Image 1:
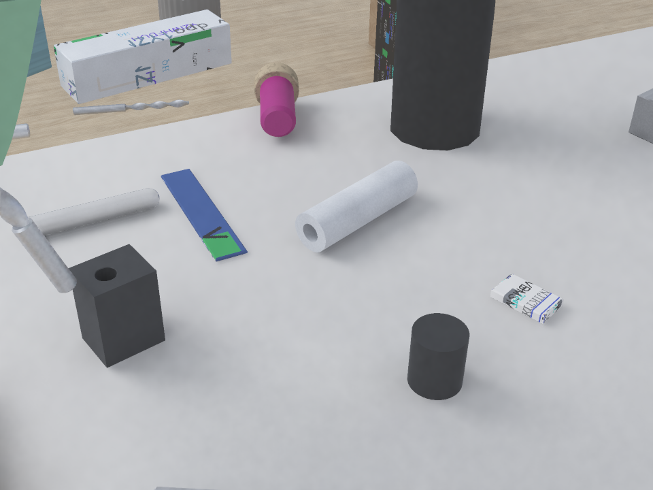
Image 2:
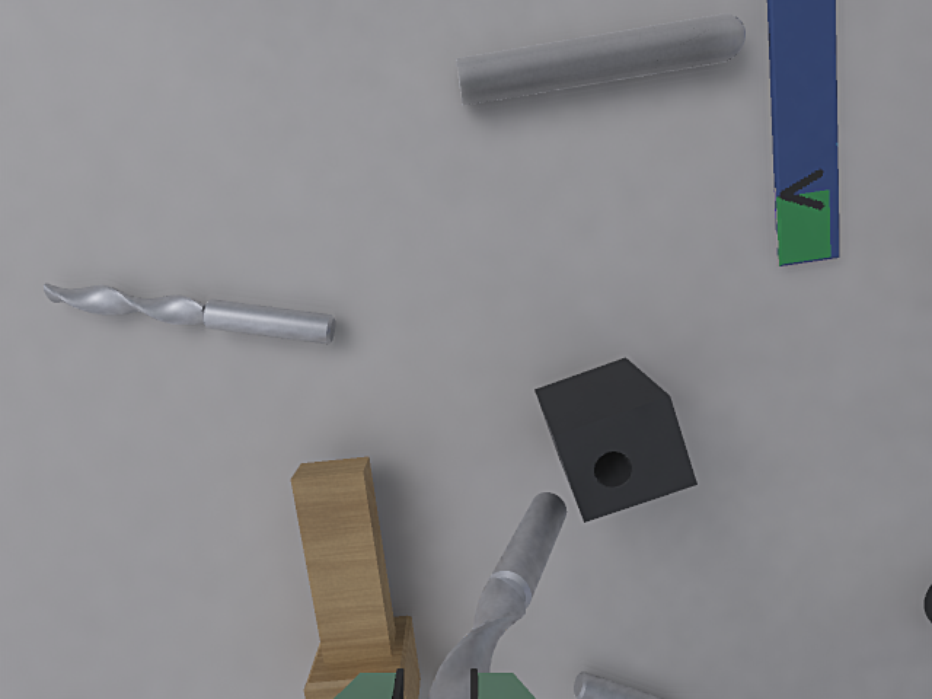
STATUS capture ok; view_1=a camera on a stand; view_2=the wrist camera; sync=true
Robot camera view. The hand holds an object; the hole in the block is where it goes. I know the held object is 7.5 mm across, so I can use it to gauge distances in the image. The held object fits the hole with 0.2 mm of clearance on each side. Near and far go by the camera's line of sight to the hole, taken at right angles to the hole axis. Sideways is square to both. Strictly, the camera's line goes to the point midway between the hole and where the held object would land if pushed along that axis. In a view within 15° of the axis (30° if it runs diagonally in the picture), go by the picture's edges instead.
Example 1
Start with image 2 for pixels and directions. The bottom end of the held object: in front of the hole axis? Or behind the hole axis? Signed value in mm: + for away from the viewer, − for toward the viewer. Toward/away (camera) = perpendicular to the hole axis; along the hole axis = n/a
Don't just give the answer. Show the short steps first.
Image 2: leading end at (549, 507), hole at (613, 469)
Image 1: leading end at (68, 286), hole at (105, 273)
Let g be the gap along the axis, d the offset away from image 2's camera, and s the offset to the right in image 2
s ≈ -15.3 mm
In image 2 it looks 0.5 mm out along the axis: 0.45 g + 0.88 d + 0.11 s = 0.5
In image 1 it looks -2.2 mm out along the axis: 0.8 g - 0.55 d + 0.25 s = -2.2
Solving: g = 2.8 mm, d = 1.1 mm
Answer: +1.1
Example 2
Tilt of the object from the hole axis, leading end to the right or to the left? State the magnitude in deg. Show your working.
Leading end at (549, 507)
50 mm back along its center line: (468, 675)
If it were straight, that would be at (603, 692)
The difference has a component of 120.6 px to the left
At about 7.64 px/mm, that's 120.6 / 7.64 = 15.8 mm
Its back end leans asin(15.8 / 50) = 18° that way, so its leading end points to the right
Answer: right, 18 degrees
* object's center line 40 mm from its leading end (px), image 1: (6, 204)
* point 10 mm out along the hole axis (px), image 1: (102, 252)
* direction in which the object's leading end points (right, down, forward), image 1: [0.31, 0.69, 0.65]
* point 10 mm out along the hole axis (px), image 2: (625, 490)
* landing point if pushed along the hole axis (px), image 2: (547, 501)
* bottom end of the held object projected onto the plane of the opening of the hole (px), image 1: (69, 292)
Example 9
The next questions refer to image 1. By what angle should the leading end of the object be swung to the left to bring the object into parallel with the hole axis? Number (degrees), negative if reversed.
+20
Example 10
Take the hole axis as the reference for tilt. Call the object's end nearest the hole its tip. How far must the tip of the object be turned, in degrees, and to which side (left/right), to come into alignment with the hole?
20 degrees, left
